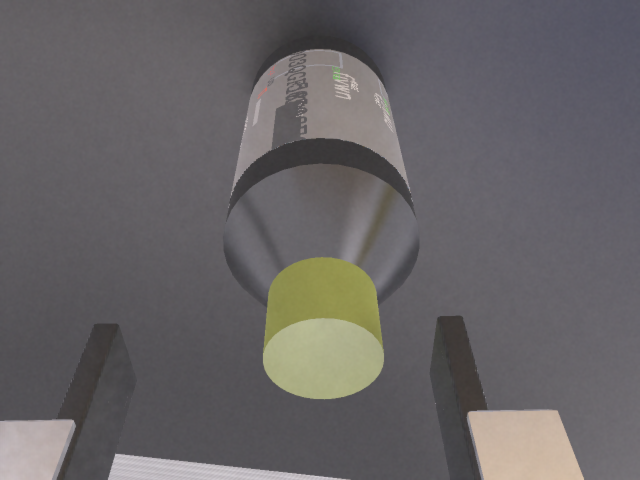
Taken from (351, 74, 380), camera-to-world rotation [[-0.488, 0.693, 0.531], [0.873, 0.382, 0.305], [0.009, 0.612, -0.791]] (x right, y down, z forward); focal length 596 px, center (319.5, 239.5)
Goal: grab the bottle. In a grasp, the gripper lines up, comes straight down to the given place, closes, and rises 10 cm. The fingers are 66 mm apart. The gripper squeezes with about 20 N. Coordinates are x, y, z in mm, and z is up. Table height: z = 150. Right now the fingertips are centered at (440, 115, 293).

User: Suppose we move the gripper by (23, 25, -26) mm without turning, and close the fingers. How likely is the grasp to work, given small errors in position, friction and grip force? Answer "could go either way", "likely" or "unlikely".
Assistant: unlikely

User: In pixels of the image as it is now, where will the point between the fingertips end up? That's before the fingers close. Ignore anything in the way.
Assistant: (327, 356)

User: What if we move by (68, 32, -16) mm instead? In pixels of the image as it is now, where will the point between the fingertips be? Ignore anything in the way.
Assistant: (276, 473)

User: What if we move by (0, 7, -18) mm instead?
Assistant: (310, 304)
